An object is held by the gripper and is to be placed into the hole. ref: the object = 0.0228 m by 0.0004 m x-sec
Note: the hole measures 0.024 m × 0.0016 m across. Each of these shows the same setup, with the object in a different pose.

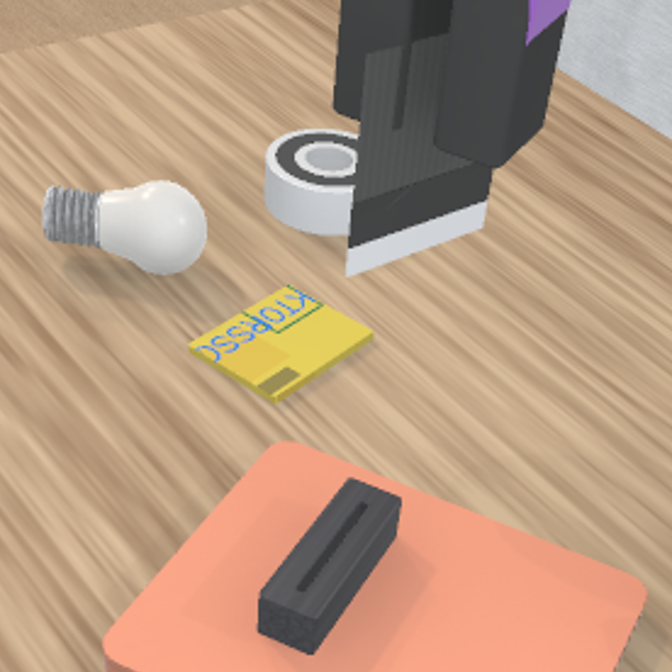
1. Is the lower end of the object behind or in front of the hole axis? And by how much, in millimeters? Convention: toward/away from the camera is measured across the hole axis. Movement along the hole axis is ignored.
3 mm in front

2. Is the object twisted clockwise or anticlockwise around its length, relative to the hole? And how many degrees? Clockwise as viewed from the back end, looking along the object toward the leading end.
26° clockwise

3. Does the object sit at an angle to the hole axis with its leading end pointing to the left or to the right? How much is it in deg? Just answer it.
0°

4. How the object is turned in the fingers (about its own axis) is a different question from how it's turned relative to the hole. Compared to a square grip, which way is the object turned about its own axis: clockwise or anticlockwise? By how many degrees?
23° clockwise
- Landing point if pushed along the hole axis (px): (371, 561)
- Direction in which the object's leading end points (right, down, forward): [-0.09, 0.65, 0.76]
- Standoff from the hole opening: 57 mm

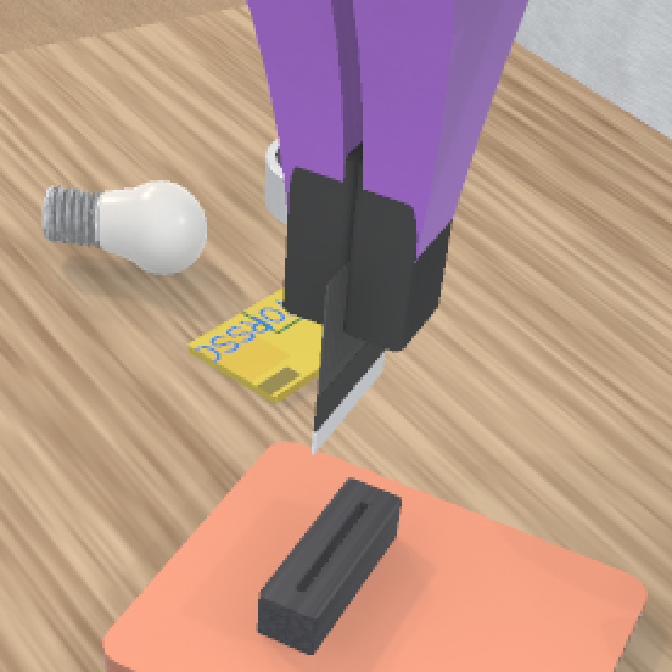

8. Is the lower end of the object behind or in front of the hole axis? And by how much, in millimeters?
0 mm

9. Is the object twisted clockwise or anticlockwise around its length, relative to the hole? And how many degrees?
0°

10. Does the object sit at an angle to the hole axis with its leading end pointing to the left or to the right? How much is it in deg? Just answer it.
0°

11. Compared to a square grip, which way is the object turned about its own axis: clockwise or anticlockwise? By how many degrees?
0°
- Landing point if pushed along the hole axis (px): (333, 544)
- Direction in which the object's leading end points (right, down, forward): [-0.10, 0.65, 0.75]
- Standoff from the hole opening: 27 mm

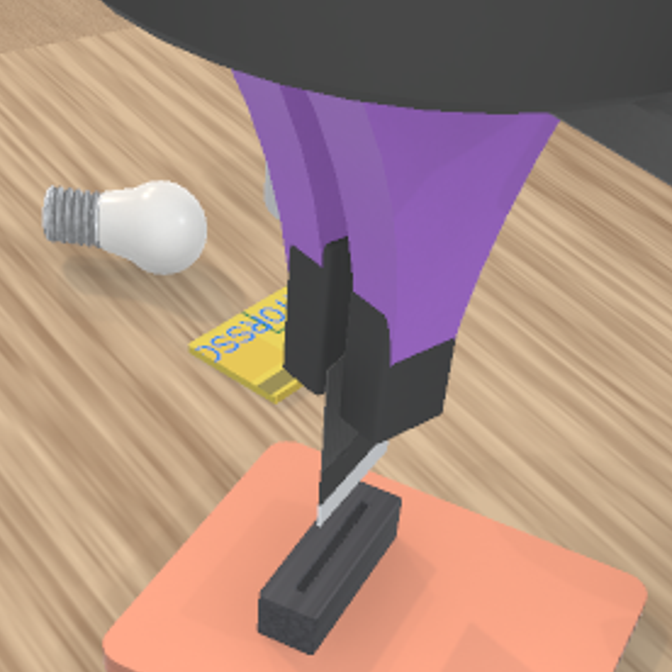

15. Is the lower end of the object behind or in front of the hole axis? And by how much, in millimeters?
1 mm behind

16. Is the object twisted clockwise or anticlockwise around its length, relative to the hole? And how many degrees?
2° clockwise

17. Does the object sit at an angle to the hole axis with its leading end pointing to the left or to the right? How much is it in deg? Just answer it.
2° right

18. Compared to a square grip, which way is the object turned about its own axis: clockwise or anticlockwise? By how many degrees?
22° anticlockwise
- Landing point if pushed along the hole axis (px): (346, 542)
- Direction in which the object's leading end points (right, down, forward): [-0.07, 0.70, 0.71]
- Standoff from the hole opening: 12 mm

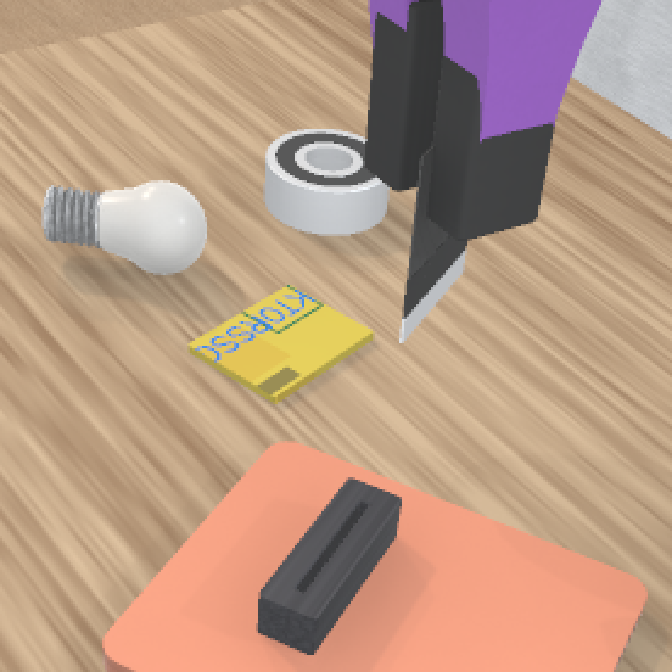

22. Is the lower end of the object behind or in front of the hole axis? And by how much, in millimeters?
14 mm behind

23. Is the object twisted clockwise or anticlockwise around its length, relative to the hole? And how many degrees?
0°

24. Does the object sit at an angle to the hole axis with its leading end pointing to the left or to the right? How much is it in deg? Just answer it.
1° right

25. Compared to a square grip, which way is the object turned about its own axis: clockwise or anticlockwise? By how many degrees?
31° anticlockwise
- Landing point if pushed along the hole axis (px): (401, 497)
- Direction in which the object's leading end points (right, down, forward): [-0.07, 0.68, 0.73]
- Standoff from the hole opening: 38 mm

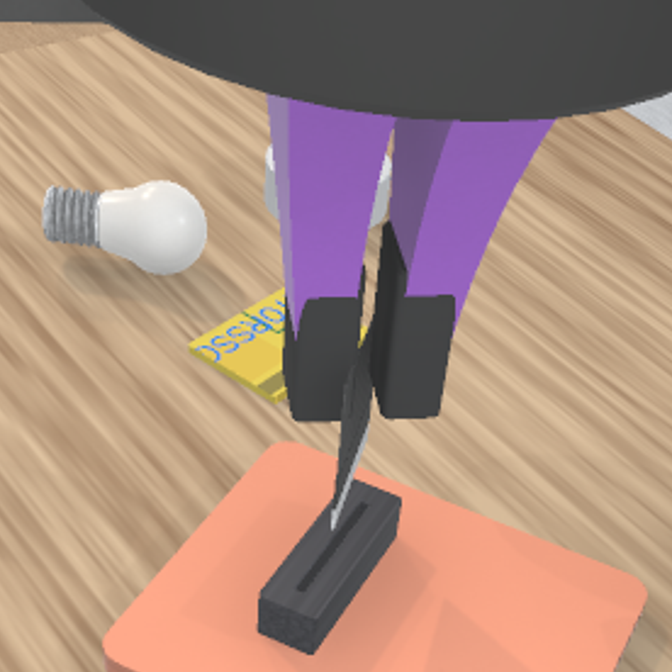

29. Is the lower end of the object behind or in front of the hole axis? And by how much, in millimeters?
4 mm behind

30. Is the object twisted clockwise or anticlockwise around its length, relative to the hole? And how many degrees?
13° anticlockwise

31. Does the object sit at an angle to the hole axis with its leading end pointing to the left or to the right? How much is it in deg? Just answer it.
1° right

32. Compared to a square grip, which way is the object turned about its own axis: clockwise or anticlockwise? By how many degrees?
23° clockwise
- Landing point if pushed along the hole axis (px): (344, 530)
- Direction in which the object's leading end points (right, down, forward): [-0.09, 0.65, 0.75]
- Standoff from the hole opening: 11 mm

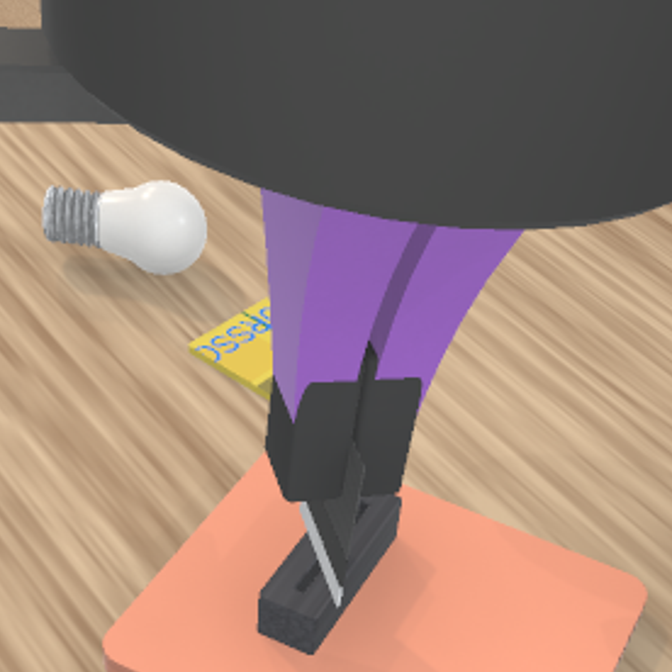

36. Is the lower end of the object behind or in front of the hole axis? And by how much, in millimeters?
5 mm in front

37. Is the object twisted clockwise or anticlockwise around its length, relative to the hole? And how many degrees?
42° anticlockwise

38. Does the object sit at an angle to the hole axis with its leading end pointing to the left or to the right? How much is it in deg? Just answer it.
3° left

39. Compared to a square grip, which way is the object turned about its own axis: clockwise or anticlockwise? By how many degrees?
0°
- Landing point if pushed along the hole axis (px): (317, 564)
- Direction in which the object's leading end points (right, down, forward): [-0.15, 0.68, 0.72]
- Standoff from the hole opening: 2 mm

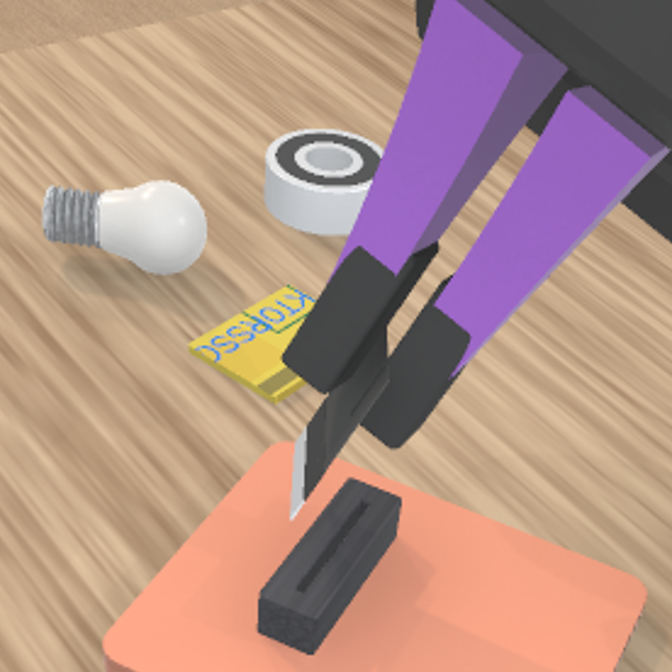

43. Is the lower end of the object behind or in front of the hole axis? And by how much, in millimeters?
3 mm behind

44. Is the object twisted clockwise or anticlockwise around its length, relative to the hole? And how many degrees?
23° anticlockwise

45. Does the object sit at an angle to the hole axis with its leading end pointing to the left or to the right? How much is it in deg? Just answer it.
26° left

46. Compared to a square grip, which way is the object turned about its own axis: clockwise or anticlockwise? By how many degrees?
23° anticlockwise
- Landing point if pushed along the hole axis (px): (290, 526)
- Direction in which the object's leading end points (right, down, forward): [-0.53, 0.66, 0.53]
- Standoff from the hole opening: 10 mm

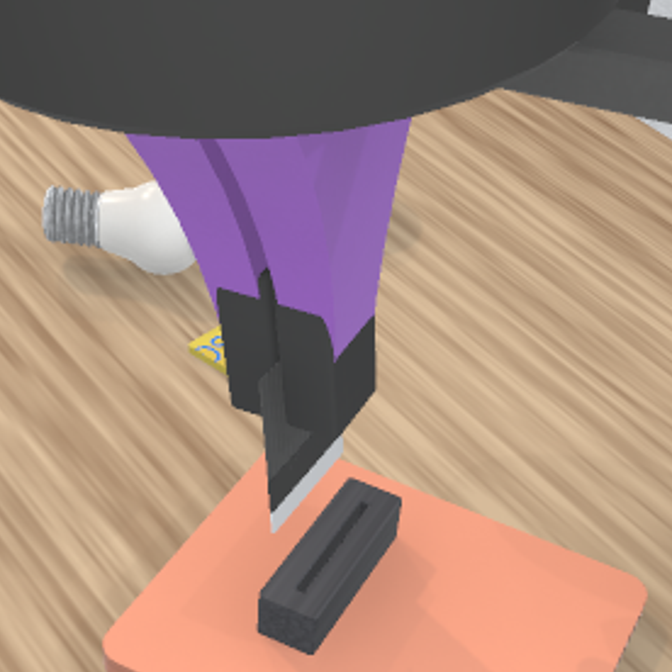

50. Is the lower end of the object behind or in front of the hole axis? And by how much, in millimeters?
2 mm behind

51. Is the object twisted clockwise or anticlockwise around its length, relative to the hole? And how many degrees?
1° clockwise

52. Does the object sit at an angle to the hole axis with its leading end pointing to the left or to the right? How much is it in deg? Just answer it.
7° right

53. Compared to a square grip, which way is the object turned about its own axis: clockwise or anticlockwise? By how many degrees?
0°
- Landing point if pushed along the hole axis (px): (305, 533)
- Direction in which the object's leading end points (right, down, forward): [0.02, 0.70, 0.72]
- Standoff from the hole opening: 9 mm
